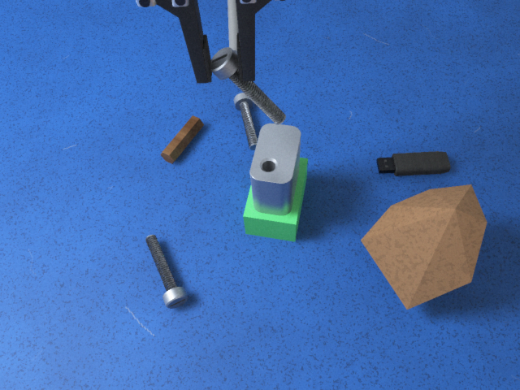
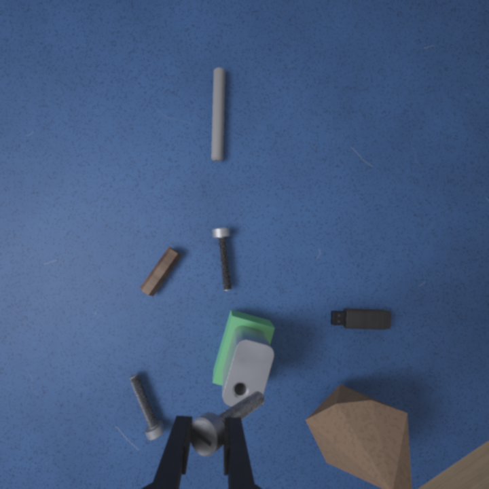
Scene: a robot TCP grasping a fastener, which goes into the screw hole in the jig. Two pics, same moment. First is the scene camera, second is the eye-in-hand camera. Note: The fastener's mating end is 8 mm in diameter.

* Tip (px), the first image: (280, 119)
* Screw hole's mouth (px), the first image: (268, 164)
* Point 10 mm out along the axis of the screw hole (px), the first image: (268, 155)
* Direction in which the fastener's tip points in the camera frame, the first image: [0.60, 0.47, 0.65]
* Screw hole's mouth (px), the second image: (240, 390)
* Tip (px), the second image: (258, 398)
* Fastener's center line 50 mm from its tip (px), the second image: (206, 434)
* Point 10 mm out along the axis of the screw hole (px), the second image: (241, 397)
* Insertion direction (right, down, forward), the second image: [-0.07, 0.01, 1.00]
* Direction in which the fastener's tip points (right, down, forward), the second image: [0.50, 0.12, 0.86]
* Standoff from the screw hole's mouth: 31 mm
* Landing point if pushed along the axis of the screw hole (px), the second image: (253, 375)
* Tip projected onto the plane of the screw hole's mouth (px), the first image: (280, 151)
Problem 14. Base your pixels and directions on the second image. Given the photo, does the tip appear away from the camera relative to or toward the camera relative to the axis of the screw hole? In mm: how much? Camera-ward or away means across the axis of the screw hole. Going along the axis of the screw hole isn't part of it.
Toward, 7 mm
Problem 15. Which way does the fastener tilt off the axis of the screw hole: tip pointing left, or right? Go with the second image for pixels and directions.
Right
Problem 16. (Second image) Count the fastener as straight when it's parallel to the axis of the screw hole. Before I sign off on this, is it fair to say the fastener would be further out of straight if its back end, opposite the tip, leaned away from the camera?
No
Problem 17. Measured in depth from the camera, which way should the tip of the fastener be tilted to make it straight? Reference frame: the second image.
Toward the camera
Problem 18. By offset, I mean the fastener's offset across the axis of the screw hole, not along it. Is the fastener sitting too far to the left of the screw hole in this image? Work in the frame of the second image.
No
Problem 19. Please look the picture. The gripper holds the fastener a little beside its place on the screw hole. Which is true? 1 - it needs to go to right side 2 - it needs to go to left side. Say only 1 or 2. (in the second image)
2
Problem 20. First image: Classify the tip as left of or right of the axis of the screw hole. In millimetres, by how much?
Right, 8 mm
